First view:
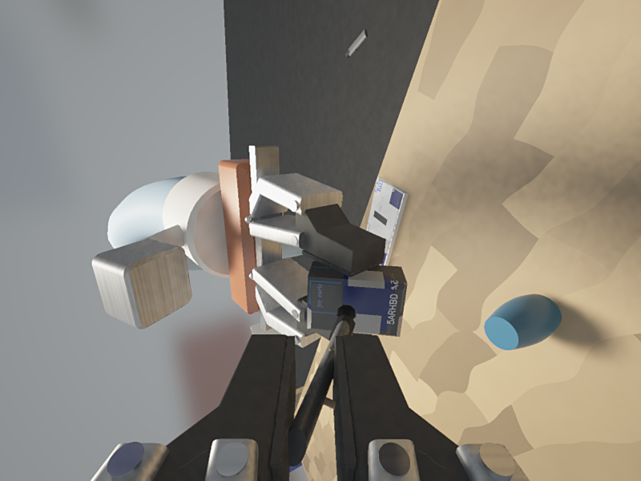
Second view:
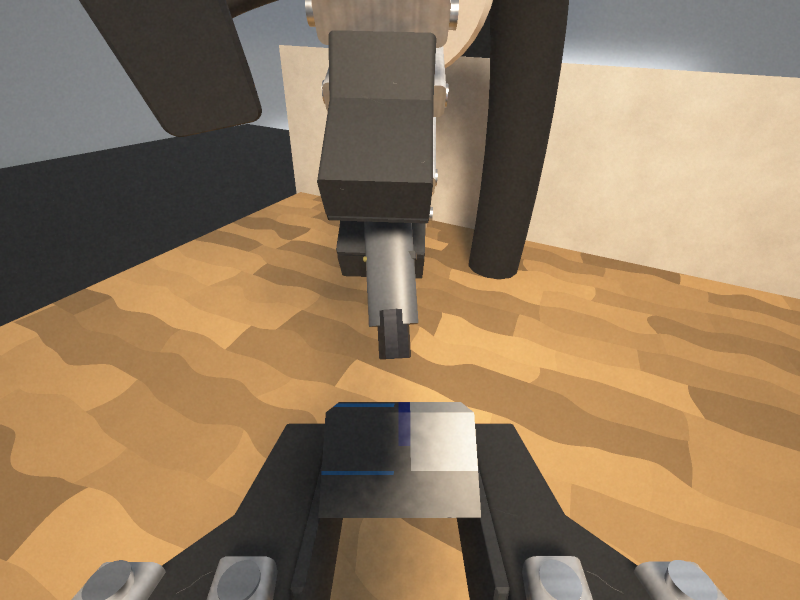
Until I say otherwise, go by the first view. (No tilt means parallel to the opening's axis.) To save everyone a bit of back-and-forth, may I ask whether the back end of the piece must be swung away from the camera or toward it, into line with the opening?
Away
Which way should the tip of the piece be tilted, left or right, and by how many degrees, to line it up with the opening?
Left, 11 degrees
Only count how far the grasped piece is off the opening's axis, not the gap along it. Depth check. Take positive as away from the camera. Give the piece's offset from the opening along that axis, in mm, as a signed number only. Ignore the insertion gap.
-3
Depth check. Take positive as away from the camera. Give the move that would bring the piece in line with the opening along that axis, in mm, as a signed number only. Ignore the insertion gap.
+3
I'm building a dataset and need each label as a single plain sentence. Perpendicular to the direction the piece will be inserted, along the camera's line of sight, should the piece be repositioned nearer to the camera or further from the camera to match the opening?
It should be repositioned further from the camera.
